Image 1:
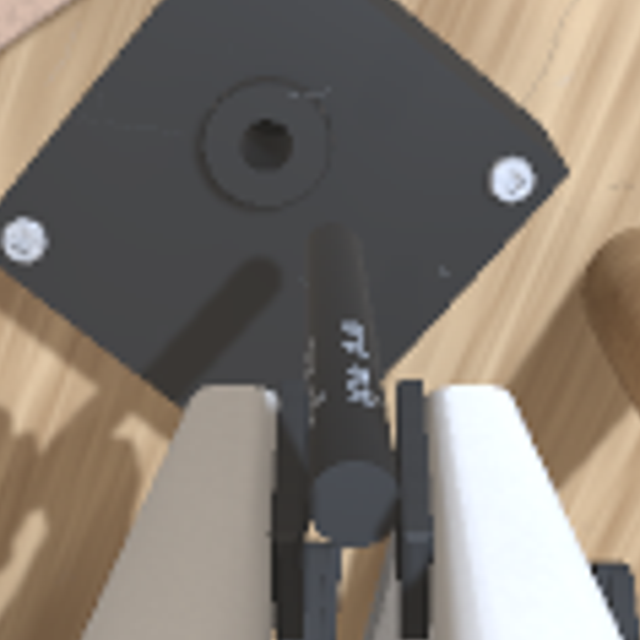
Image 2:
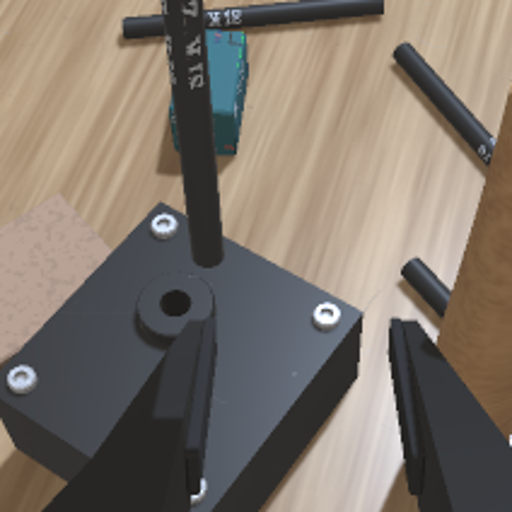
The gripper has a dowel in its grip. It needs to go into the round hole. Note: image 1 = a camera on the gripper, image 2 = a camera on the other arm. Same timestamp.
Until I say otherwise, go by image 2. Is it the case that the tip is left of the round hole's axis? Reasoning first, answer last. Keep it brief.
Tip at (208, 255), round hole at (175, 303)
Gap along the axis ≈ 23.3 mm
Pushed straight in, it lands at (217, 323)
Its miss has a component of 37.8 px right
Scale that way ≈ 4.9 px/mm
Offset = 37.8 / 4.9 = 7.7 mm
Answer: No

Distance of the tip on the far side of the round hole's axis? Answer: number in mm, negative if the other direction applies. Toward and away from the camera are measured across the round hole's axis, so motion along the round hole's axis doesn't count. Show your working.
Image 2: tip at (208, 255), round hole at (175, 303)
Image 1: tip at (332, 249), round hole at (266, 146)
Let g be the gap along the axis, d the offset away from image 2's camera, and s the offset to the right in image 2
s ≈ 7.7 mm
In image 2 it looks 7.6 mm out along the axis: 0.57 g + 0.82 d - 0.03 s = 7.6
In image 1 it looks 10.0 mm out along the axis: 0.24 g - 0.94 d - 0.24 s = 10.0
Solving: g = 23.3 mm, d = -6.7 mm
Answer: -6.7

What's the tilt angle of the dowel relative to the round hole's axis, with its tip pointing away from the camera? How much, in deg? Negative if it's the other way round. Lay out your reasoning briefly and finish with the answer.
If it were straight, the dowel would be seen about 37° from end-on
It's seen about 42° from end-on
Its rear end leans 42 - 37 = 5° away from the camera, so its tip points towards the camera
Answer: -5
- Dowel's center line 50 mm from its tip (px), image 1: (344, 387)
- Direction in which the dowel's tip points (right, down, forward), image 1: [-0.03, -0.16, 0.99]
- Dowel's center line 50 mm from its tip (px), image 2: (184, 28)
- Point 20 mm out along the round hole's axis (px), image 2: (164, 244)
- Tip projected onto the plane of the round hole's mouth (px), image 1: (332, 192)
